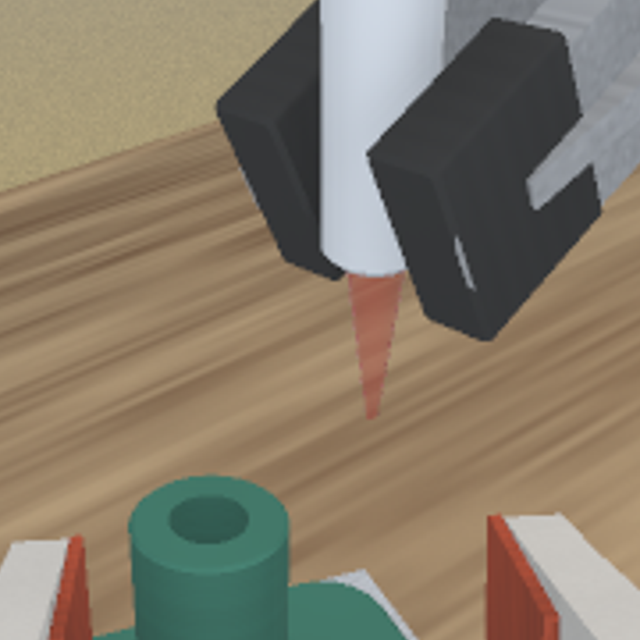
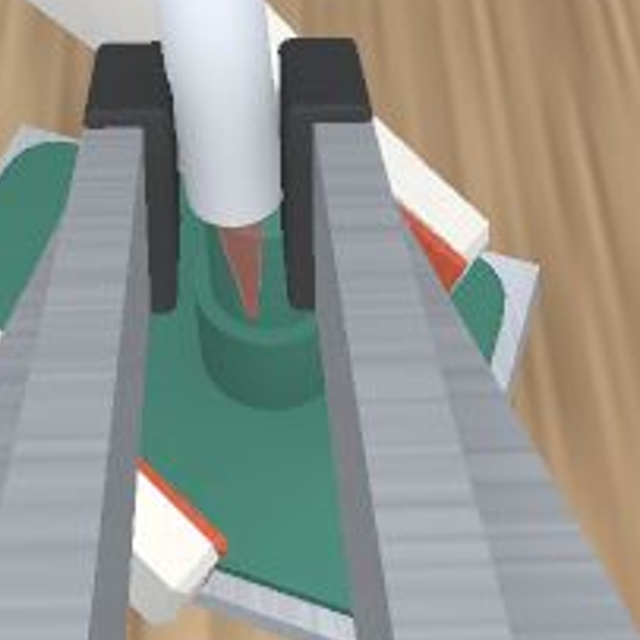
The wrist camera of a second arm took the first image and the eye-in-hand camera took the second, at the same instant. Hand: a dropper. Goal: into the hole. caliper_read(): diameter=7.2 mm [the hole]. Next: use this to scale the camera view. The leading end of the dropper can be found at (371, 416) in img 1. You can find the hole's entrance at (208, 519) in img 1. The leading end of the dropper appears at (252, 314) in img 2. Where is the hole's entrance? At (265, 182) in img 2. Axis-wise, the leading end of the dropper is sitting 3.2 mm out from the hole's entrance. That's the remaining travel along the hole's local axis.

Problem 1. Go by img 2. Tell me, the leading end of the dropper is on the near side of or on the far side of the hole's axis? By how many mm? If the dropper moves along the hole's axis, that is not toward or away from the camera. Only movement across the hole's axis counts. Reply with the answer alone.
18.9 mm to the near side
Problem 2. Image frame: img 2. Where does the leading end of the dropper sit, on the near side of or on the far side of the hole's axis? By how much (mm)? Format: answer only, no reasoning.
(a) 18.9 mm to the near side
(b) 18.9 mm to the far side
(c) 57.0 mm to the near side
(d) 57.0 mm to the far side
a
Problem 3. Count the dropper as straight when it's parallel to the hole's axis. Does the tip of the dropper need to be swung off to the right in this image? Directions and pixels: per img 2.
No.
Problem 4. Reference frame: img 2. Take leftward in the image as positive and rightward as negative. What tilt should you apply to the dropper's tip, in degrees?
2.7°
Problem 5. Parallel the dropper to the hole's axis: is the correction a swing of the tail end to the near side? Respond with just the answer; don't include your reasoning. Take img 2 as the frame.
yes
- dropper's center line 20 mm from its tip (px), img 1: (376, 228)
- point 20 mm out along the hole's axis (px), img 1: (203, 319)
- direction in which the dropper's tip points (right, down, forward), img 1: [0.09, 0.75, 0.66]
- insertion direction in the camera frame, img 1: [0.05, 0.81, 0.59]
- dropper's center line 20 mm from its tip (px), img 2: (234, 178)
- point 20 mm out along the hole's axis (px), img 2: (259, 61)
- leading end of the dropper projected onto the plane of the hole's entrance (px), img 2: (253, 331)
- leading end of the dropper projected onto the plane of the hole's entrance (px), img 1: (370, 444)
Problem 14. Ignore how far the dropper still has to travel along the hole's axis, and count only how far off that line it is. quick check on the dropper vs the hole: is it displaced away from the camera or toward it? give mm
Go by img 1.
away from the camera, 12.2 mm
